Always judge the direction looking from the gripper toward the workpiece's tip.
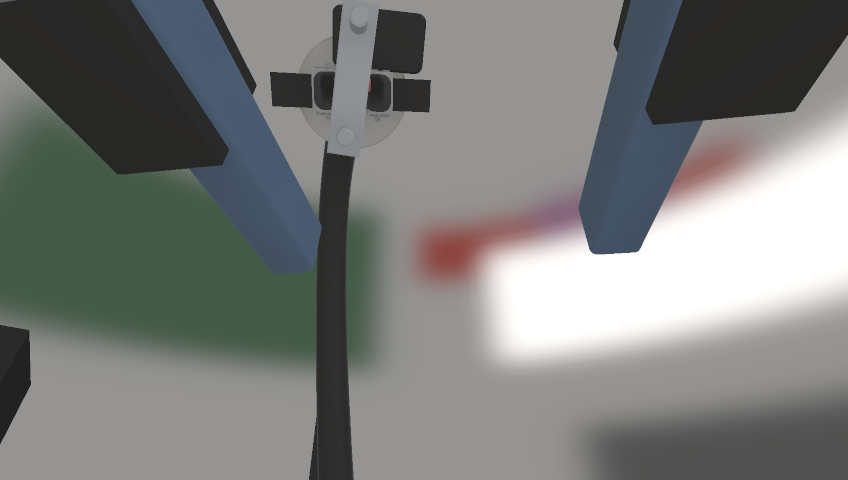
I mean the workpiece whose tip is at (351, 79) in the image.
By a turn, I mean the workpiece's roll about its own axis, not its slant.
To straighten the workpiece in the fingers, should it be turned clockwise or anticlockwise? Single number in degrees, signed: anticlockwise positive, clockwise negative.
-8
